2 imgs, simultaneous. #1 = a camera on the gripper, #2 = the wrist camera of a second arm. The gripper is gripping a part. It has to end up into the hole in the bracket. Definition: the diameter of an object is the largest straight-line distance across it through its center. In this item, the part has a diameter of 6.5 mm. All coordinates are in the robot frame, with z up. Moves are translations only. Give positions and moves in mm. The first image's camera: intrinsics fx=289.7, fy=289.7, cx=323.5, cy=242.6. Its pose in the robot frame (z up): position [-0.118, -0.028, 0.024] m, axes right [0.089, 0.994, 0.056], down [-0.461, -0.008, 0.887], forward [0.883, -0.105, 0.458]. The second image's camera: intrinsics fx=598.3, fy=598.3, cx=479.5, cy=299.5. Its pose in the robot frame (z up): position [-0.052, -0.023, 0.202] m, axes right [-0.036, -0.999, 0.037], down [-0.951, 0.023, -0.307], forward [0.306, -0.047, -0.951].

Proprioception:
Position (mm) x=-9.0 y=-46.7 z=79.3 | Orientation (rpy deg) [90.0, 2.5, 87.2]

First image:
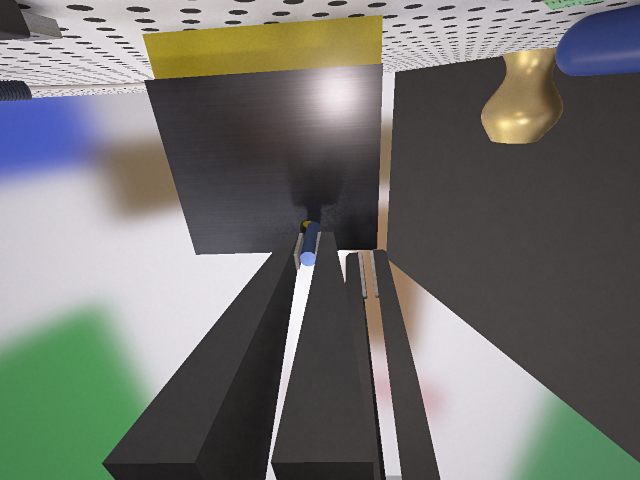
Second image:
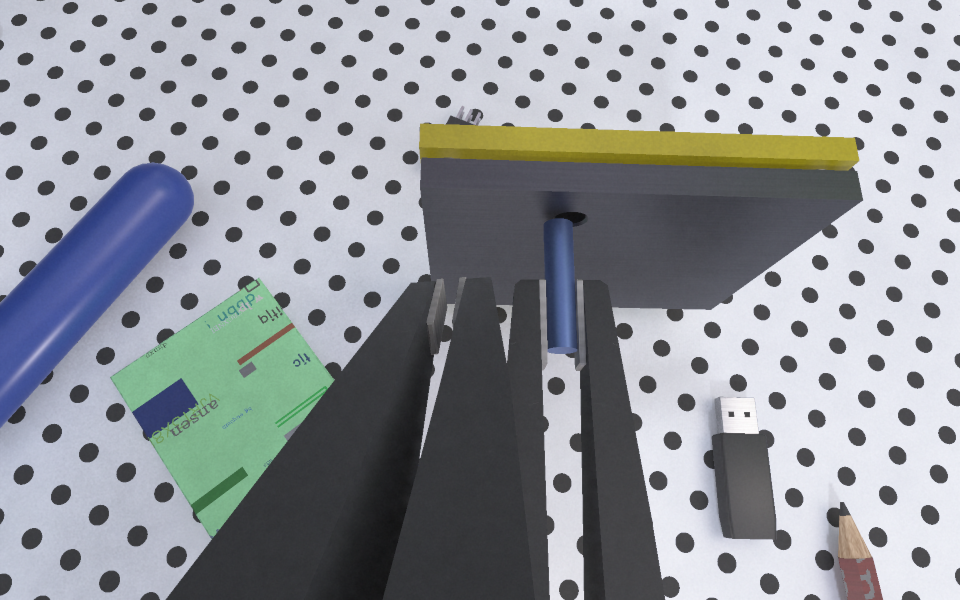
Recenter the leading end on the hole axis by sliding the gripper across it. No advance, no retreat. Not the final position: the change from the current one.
x=-0.1 y=-2.8 z=0.3

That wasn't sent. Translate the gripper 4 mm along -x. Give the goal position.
x=-13.0 y=-46.7 z=79.3

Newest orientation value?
[90.0, 2.5, 87.2]
